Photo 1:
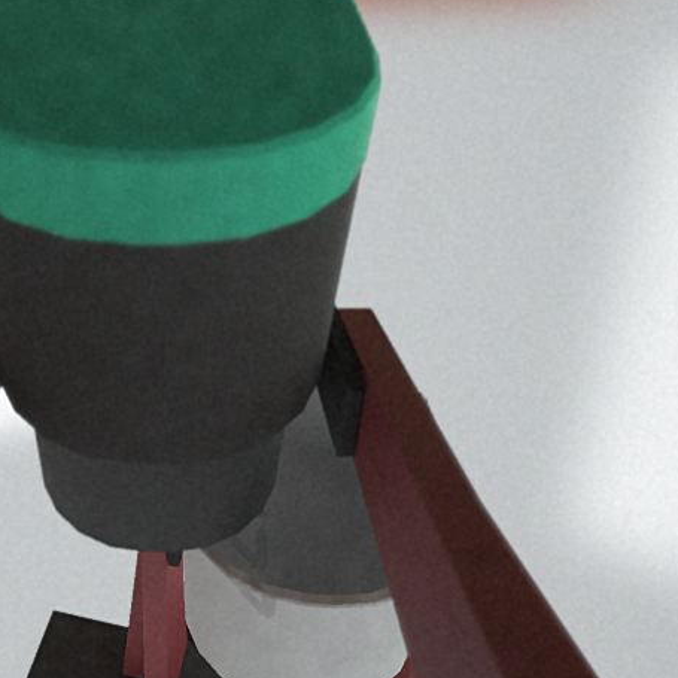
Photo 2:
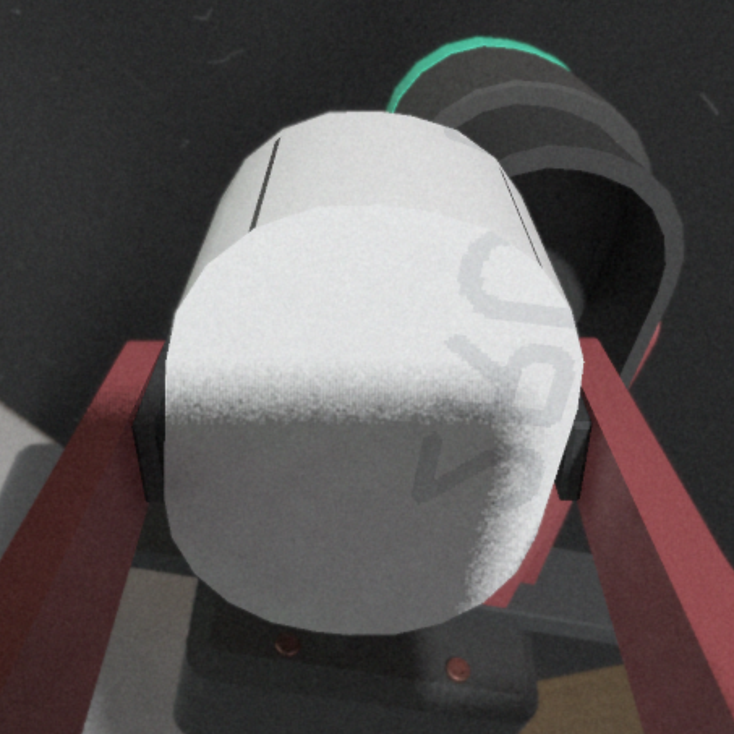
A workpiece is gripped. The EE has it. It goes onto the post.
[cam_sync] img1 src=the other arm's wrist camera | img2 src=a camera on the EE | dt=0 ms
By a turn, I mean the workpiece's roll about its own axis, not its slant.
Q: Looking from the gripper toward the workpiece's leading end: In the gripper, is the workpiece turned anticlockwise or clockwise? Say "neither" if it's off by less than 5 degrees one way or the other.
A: clockwise
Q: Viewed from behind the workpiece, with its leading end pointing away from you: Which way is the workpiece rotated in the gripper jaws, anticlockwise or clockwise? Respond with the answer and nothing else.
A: clockwise
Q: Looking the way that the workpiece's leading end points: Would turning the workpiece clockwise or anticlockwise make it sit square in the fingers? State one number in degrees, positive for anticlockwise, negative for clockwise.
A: +8
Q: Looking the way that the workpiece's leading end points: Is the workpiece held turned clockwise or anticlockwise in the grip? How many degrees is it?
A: 8 degrees clockwise
